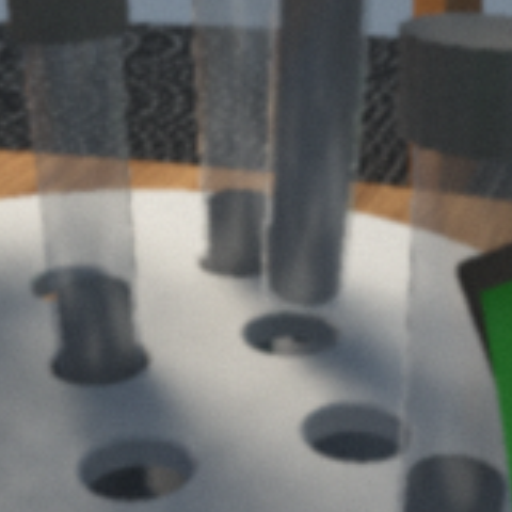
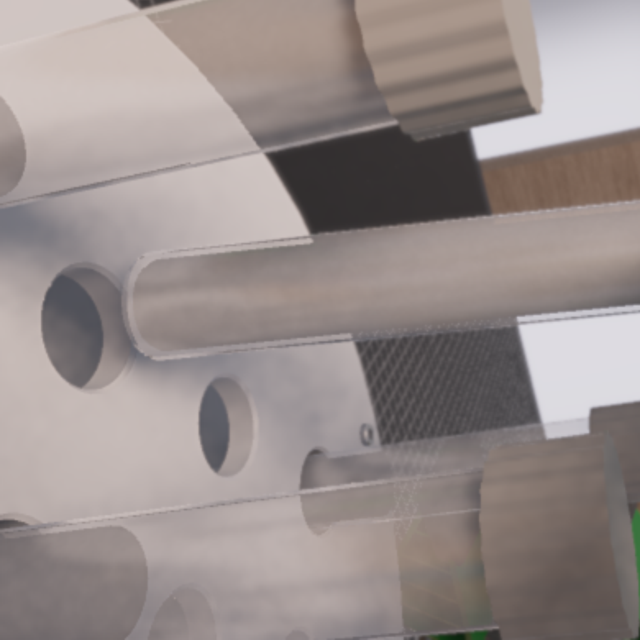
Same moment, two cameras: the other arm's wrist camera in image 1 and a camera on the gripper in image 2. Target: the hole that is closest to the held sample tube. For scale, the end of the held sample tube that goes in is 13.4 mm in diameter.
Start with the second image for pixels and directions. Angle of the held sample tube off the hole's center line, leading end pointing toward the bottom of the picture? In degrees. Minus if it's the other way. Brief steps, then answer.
Leading end at (149, 306)
50 mm back along its center line: (552, 265)
If it were straight, that would be at (543, 235)
The difference has a component of 32.7 px toward the bottom of the picture
At about 8.6 px/mm, that's 32.7 / 8.6 = 3.8 mm
Its rear end leans asin(3.8 / 50) = 4° that way, so its leading end points toward the top of the picture
Final answer: -4
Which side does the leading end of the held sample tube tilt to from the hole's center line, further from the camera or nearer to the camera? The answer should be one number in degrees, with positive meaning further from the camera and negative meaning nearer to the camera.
-7
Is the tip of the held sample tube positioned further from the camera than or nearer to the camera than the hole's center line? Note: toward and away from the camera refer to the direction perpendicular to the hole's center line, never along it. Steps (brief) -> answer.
The second image: leading end at (149, 306), hole at (93, 327)
The first image: leading end at (303, 293), hole at (291, 332)
Let g be the gap along the axis, d the offset away from the second image's camera, and s the offset downward in the second image
s ≈ -1.3 mm
In the second image it looks 6.3 mm out along the axis: 0.77 g + 0.63 d = 6.3
In the first image it looks 6.3 mm out along the axis: 0.89 g - 0.26 d - 0.37 s = 6.3
Solving: g = 7.0 mm, d = 1.5 mm
Final answer: Further
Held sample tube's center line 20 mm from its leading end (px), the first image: (311, 181)
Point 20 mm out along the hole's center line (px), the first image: (290, 217)
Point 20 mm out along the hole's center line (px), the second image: (240, 301)
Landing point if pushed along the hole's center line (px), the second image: (100, 315)
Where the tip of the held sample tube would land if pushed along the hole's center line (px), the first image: (303, 332)
